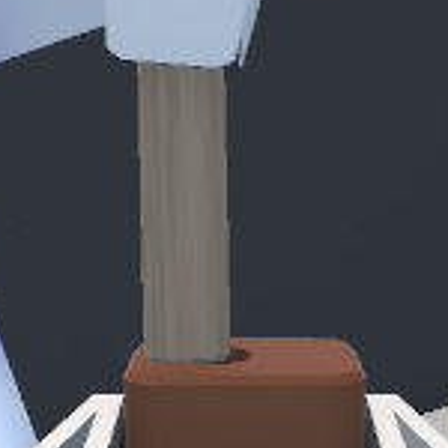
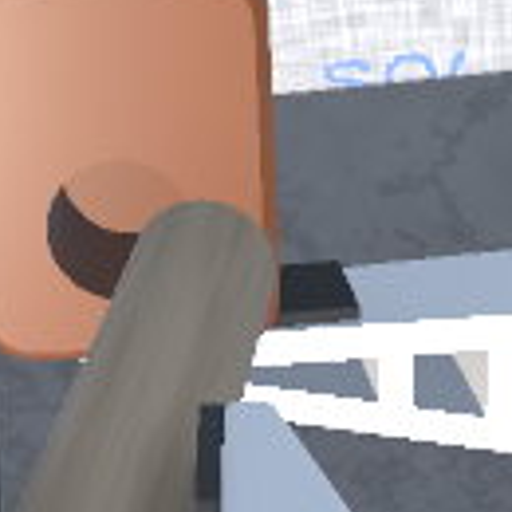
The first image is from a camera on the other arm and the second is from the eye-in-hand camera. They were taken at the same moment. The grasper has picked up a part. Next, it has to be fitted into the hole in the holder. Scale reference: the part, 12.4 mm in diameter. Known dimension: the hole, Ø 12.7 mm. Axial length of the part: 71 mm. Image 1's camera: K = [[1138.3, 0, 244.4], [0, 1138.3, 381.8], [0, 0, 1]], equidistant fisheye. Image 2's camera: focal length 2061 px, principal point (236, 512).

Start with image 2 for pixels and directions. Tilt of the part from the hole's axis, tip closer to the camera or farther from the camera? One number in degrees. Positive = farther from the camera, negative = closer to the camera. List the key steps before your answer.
Tip at (205, 264)
30 mm back along its center line: (147, 425)
If it were straight, that would be at (200, 416)
The difference has a component of 14.9 px farther from the camera
At about 12.33 px/mm, that's 14.9 / 12.33 = 1.2 mm
Its rear end leans asin(1.2 / 30) = 2° that way, so its tip points closer to the camera
So: -2
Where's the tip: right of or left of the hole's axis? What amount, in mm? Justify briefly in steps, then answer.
Tip at (205, 264), hole at (120, 231)
Gap along the axis ≈ 0.9 mm
Pushed straight in, it lands at (205, 260)
Its miss has a component of 87.4 px right
Scale that way ≈ 11.67 px/mm
Offset = 87.4 / 11.67 = 7.5 mm
So: 7.5 mm right
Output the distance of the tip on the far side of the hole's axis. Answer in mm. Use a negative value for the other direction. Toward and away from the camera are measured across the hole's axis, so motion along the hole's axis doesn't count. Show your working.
Image 2: tip at (205, 264), hole at (120, 231)
Image 1: tip at (187, 360), hole at (210, 355)
Let g be the gap along the axis, d the offset away from image 2's camera, and s the offset to the right in image 2
s ≈ 7.5 mm
In image 2 it looks 1.7 mm out along the axis: 0.36 g + 0.93 d - 0.06 s = 1.7
In image 1 it looks -0.7 mm out along the axis: 0.98 g + 0.04 d - 0.22 s = -0.7
Solving: g = 0.9 mm, d = 2.0 mm
So: +2.0
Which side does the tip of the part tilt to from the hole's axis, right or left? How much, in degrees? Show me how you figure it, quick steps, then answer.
Tip at (205, 264)
30 mm back along its center line: (147, 425)
If it were straight, that would be at (200, 416)
The difference has a component of 51.7 px left
At about 13.69 px/mm, that's 51.7 / 13.69 = 3.8 mm
Its rear end leans asin(3.8 / 30) = 7° that way, so its tip points right
So: 7° right
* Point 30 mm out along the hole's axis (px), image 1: (209, 153)
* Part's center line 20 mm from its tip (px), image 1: (184, 220)
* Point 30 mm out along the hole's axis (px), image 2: (100, 377)
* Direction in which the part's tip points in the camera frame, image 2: [0.13, -0.49, 0.86]
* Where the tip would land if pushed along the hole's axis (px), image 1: (187, 366)
